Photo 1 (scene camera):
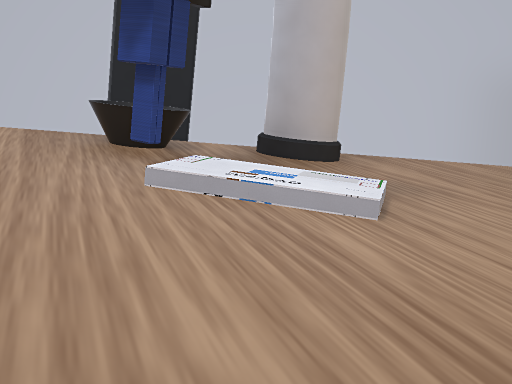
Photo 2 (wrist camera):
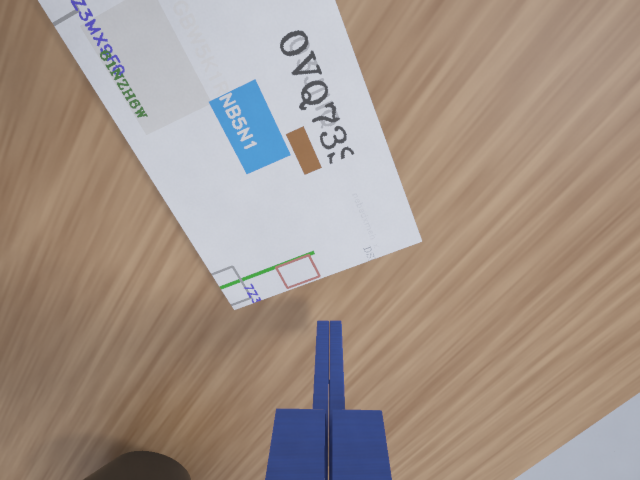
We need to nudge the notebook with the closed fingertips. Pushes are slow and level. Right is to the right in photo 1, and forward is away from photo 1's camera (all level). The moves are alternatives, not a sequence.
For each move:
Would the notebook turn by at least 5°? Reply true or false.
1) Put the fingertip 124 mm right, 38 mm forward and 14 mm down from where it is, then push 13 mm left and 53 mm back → true
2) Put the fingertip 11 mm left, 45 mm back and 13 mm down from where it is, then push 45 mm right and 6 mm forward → false
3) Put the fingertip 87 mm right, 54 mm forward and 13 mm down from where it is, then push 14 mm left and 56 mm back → true
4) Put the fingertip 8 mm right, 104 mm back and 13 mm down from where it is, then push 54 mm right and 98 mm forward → true
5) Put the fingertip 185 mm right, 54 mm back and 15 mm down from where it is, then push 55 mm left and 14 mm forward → false
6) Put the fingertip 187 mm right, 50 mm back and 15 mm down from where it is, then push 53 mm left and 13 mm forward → false
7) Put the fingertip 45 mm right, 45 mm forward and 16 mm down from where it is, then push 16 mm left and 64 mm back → true
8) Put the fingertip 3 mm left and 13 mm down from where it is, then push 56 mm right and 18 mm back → false
